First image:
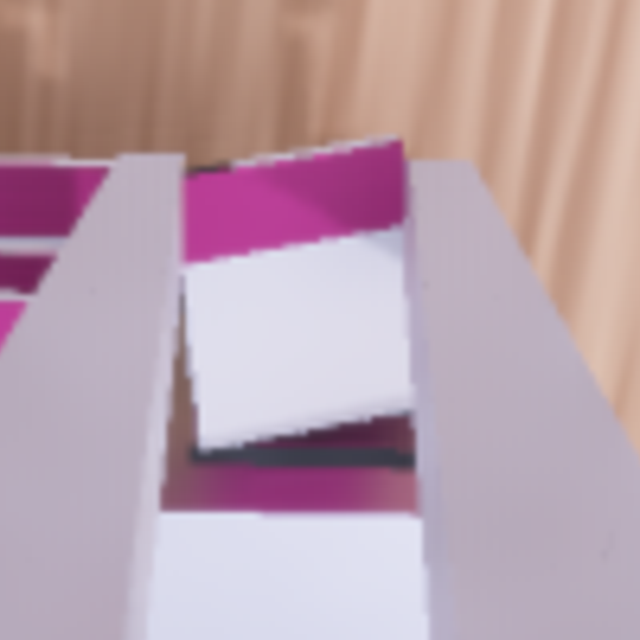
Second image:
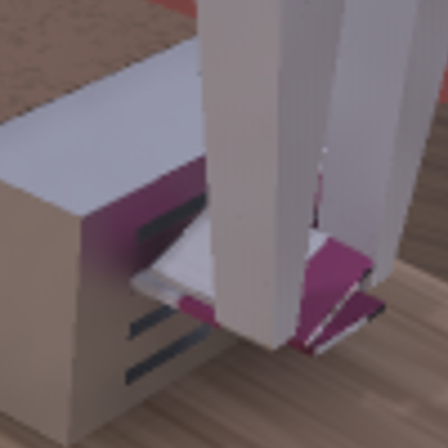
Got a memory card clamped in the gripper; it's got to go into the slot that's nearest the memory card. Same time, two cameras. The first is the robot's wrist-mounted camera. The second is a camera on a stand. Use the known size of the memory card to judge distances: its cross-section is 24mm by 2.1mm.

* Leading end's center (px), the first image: (307, 426)
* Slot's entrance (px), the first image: (306, 457)
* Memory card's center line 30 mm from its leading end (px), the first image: (289, 173)
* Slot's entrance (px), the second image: (180, 213)
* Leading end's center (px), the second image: (187, 231)
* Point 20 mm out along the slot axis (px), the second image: (270, 253)
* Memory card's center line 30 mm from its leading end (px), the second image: (331, 299)
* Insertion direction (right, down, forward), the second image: [-0.74, -0.32, 0.60]
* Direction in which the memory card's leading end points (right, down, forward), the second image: [-0.79, -0.36, 0.50]
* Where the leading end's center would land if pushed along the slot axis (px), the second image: (179, 228)
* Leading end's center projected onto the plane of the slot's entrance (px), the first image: (306, 440)
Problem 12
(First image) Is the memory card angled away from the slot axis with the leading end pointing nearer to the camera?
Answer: Yes
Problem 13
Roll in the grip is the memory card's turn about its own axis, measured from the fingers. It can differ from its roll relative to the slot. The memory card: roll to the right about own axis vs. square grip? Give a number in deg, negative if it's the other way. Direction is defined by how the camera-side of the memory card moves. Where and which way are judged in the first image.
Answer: 16.1
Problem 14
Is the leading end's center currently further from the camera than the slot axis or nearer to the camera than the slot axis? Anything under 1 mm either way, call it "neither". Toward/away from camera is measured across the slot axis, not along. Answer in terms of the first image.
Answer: Further
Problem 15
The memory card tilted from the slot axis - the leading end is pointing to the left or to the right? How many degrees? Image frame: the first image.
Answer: Right, 5.1°
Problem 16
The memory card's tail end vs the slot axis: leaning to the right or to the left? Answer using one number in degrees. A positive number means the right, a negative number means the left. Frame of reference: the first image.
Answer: -5.1
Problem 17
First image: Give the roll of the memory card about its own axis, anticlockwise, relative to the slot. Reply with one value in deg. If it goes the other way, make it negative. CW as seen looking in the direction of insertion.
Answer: 16.3
